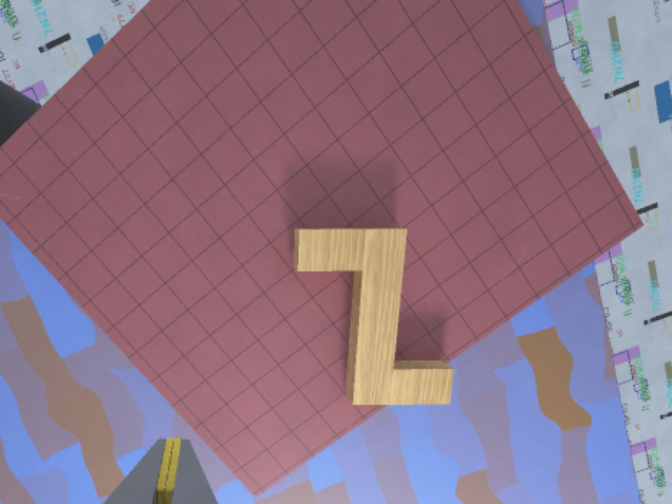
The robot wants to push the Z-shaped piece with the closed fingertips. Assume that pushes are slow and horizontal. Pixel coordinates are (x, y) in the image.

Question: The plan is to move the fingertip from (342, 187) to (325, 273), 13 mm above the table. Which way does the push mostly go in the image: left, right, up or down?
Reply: down

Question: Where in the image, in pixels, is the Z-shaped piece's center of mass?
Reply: (373, 318)

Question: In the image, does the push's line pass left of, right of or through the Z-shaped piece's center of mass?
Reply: Left of it

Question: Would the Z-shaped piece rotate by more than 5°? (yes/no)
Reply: yes
